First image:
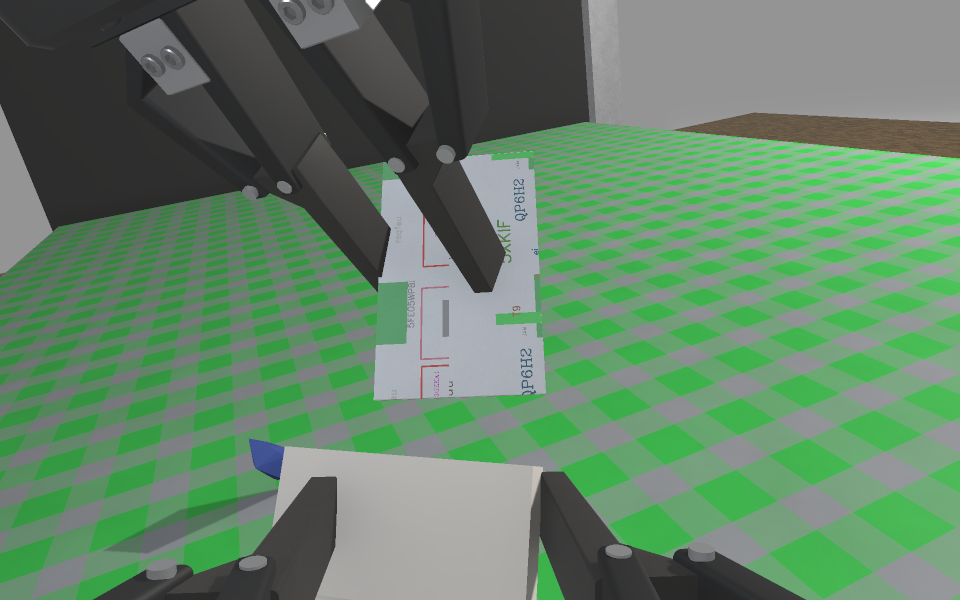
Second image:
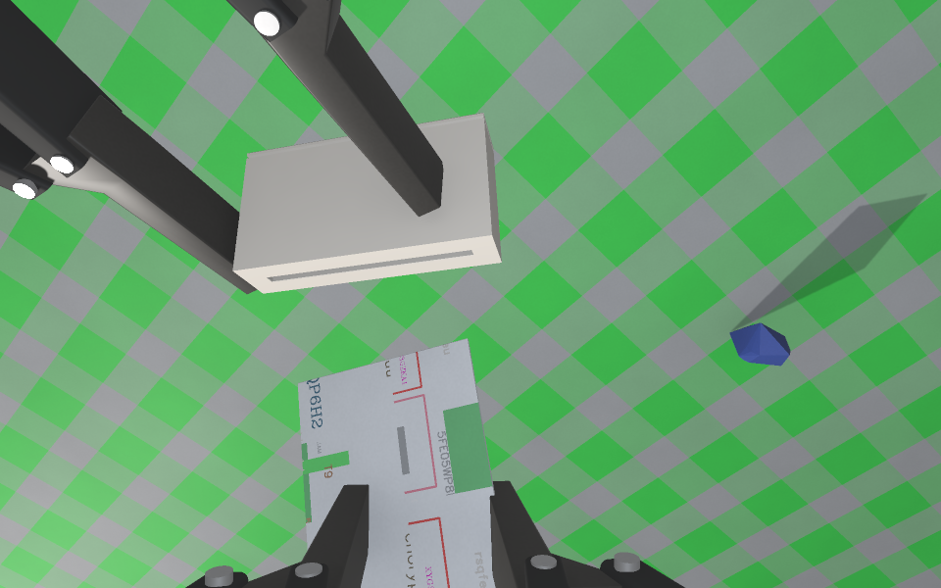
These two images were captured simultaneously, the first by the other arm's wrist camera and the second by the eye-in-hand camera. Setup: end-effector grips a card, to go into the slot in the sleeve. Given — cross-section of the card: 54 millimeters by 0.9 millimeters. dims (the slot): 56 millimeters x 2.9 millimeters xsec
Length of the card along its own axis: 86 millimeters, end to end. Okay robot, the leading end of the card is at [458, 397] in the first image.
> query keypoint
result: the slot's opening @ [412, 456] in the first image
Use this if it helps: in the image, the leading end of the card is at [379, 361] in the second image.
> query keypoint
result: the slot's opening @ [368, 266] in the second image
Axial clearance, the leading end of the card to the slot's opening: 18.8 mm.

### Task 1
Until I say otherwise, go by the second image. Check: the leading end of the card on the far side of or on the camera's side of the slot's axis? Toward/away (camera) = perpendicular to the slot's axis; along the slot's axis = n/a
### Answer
far side
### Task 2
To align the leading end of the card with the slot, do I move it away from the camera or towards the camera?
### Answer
towards
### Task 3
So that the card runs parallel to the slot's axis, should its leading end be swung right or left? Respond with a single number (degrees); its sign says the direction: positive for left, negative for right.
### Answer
-7
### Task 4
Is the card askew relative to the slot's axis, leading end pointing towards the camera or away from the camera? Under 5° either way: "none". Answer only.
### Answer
none
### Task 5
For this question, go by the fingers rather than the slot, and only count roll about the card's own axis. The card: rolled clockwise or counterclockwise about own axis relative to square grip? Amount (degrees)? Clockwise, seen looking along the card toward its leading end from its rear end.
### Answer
counterclockwise, 23°
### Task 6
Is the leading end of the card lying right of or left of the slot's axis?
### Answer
right
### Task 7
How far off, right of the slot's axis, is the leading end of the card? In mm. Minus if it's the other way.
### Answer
3.6
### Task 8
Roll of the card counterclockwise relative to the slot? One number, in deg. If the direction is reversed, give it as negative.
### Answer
8
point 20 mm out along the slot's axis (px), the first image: [420, 382]
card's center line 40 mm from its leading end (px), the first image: [458, 277]
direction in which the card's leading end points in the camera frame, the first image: [0.02, 0.94, -0.33]
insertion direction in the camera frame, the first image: [-0.08, 0.96, -0.26]
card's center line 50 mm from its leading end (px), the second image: [400, 548]
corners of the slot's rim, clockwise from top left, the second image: [267, 277], [471, 250], [473, 255], [272, 282]
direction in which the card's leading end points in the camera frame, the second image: [-0.16, -0.91, 0.37]
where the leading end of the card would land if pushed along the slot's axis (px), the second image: [380, 300]
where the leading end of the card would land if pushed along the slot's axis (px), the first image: [453, 459]
